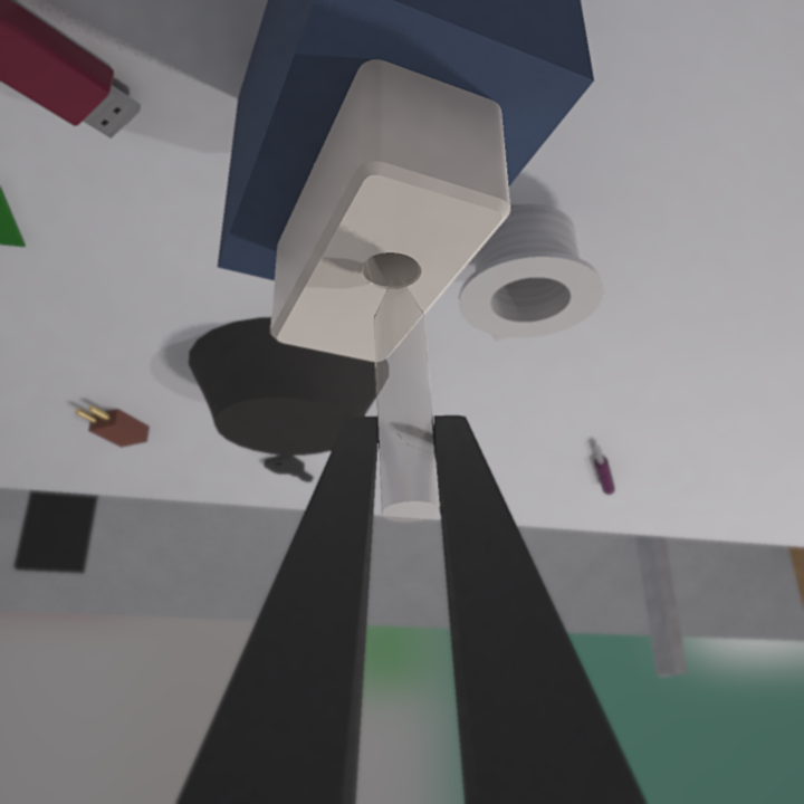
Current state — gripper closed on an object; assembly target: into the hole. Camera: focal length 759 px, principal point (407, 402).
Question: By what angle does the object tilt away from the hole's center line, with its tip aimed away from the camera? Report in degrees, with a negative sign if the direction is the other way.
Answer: +2

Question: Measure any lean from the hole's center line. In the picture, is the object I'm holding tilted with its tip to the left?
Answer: Yes

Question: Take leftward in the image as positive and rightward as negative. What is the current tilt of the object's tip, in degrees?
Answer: 3°

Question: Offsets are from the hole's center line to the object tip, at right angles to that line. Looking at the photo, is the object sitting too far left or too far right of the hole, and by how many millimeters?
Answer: Too far right, 1 mm

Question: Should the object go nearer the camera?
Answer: Yes

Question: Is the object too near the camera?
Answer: No

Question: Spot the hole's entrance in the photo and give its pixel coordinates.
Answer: (390, 271)

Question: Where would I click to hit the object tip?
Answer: (397, 281)

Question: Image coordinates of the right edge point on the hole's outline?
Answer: (419, 271)

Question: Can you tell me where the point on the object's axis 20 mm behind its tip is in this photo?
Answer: (402, 374)

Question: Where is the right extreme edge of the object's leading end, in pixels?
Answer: (403, 281)

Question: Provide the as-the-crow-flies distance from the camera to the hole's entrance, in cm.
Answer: 14.2 cm

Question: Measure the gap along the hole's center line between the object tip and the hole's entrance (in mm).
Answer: 1

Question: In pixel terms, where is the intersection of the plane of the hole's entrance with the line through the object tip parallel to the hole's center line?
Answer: (396, 276)
